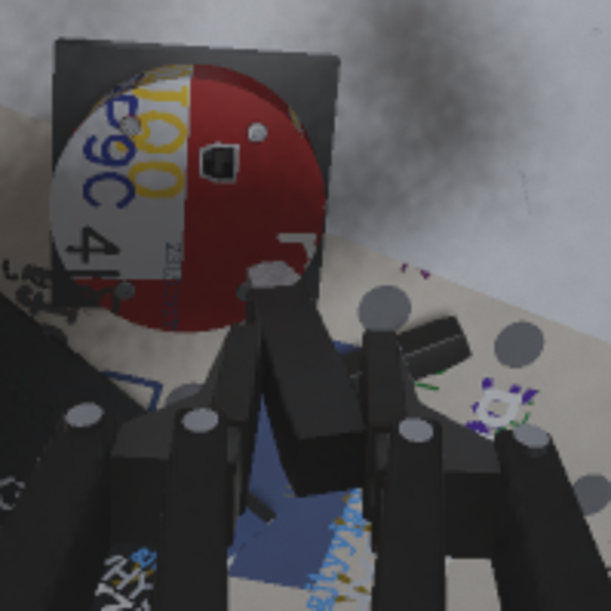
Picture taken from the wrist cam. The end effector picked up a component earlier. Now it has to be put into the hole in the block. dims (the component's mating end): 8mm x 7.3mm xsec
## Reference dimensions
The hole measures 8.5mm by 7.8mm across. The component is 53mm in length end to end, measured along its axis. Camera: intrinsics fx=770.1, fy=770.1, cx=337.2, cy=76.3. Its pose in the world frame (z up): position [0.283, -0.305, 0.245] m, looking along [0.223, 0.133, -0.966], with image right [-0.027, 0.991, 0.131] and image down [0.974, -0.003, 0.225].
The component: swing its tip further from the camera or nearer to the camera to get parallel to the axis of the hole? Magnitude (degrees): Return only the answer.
further, 1°

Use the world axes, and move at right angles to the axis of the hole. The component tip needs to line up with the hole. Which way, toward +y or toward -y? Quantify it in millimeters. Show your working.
Move to the right ≈ -9.9 mm, along [-0.02, 1.00, 0.00]
Move further from the camera ≈ -10.3 mm, along [1.00, 0.02, 0.00]
y: -9.9 × 1.0 + -10.3 × 0.02 = -10.1 mm
So: -y, 10.1 mm

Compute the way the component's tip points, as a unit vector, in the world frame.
[-0.01, -0.13, -0.99]

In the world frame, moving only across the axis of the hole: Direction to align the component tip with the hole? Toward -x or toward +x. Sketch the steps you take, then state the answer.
Move to the right ≈ -9.9 mm, along [-0.02, 1.00, 0.00]
Move further from the camera ≈ -10.3 mm, along [1.00, 0.02, 0.00]
x: -9.9 × -0.02 + -10.3 × 1.0 = -10.1 mm
So: -x

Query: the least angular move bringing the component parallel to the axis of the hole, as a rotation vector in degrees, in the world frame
[8, 0, 0]

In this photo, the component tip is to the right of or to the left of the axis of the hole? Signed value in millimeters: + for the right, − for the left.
9.9

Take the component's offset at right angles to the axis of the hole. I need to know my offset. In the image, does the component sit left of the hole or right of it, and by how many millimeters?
Right of it, 9.9 mm

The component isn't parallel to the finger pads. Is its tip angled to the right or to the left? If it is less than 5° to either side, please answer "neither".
left

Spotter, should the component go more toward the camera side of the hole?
Yes

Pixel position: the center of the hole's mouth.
(218, 162)

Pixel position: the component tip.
(265, 279)

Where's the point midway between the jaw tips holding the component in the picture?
(311, 368)

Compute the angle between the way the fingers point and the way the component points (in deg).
15°

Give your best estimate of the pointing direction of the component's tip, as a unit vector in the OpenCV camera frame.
[-0.26, -0.23, 0.94]

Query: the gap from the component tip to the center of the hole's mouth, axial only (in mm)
42.9 mm

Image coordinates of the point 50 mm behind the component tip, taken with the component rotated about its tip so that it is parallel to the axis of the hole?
(279, 450)

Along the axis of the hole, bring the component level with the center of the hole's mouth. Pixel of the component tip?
(258, 199)

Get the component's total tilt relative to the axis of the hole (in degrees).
8°
